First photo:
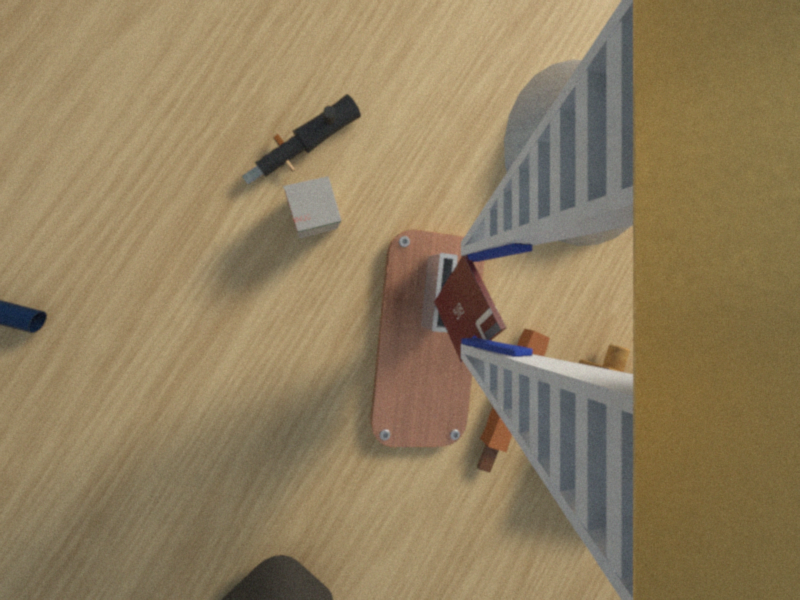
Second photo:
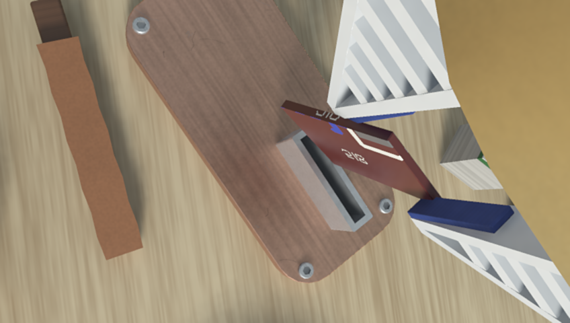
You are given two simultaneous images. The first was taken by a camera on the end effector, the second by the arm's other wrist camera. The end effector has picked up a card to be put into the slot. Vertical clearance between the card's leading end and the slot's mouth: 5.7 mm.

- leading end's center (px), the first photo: [449, 330]
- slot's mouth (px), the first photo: [444, 293]
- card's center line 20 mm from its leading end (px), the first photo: [468, 307]
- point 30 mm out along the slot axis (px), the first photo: [482, 297]
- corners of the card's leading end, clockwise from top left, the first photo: [433, 301], [438, 300], [465, 361], [460, 362]
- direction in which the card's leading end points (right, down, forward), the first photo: [-0.18, 0.43, 0.89]
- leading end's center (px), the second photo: [310, 133]
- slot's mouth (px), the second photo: [333, 177]
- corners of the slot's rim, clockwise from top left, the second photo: [300, 139], [311, 131], [365, 215], [354, 223]
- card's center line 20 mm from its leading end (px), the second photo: [371, 155]
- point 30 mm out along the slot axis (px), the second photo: [394, 169]
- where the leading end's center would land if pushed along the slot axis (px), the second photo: [302, 136]
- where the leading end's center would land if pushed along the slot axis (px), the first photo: [443, 328]
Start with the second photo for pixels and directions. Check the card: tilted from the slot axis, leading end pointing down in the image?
no
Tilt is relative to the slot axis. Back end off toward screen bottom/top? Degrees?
Toward screen bottom, 24°
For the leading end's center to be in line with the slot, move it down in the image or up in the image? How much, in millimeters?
11.9 mm down
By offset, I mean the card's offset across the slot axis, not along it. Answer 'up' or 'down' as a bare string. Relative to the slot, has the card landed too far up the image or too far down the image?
up
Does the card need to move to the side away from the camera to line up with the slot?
Yes
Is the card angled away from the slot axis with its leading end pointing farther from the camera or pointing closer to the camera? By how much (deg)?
16° closer
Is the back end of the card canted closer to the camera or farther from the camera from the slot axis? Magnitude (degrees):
16° farther
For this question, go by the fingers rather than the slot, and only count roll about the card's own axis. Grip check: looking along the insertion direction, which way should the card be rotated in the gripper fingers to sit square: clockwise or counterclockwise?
Clockwise
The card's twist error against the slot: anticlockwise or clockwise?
The twist error is anticlockwise.
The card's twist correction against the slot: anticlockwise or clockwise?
The twist correction is clockwise.
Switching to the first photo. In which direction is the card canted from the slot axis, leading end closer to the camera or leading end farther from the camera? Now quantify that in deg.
10° farther
